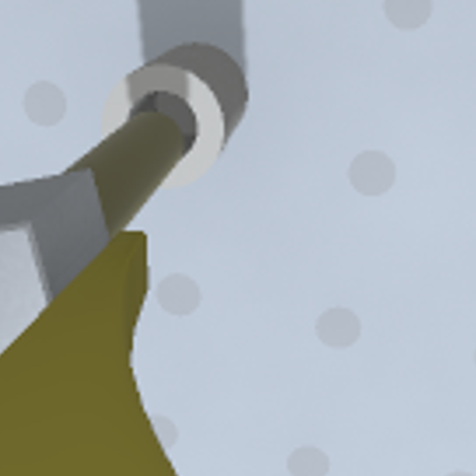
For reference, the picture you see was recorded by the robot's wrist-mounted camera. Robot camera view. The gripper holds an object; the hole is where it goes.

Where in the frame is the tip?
(151, 143)
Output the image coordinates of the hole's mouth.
(161, 127)
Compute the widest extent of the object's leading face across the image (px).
65 px
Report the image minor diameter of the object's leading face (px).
62 px
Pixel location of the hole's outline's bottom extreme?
(163, 163)
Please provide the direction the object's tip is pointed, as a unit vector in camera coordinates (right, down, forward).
[0.00, -0.13, 0.99]
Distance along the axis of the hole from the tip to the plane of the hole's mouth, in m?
Can't tell exactly from this far: about 0.005 to 0.025 m. A closer look would help.
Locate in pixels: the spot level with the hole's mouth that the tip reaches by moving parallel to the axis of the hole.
(162, 133)
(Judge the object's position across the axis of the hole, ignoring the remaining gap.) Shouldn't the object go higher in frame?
Yes
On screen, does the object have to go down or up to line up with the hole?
Up
